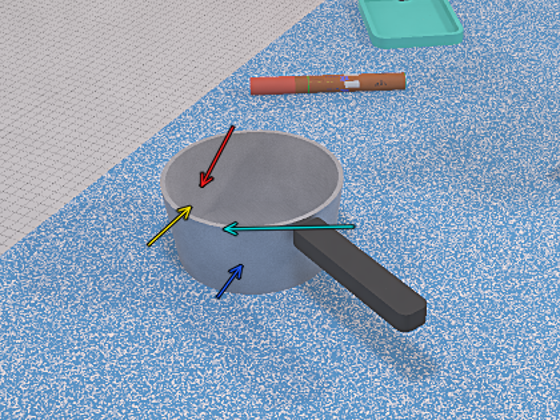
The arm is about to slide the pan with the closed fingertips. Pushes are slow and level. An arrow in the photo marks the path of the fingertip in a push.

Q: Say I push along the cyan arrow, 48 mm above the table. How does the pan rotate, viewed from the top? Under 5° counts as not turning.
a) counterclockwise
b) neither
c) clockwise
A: c
